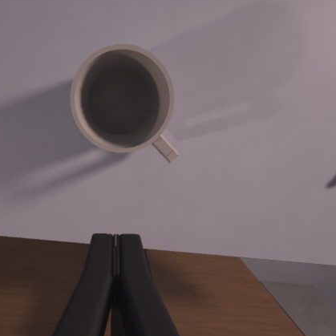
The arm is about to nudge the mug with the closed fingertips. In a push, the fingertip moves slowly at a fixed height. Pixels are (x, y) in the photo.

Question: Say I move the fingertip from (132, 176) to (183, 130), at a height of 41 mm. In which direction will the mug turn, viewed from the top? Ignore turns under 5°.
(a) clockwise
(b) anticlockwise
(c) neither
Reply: b
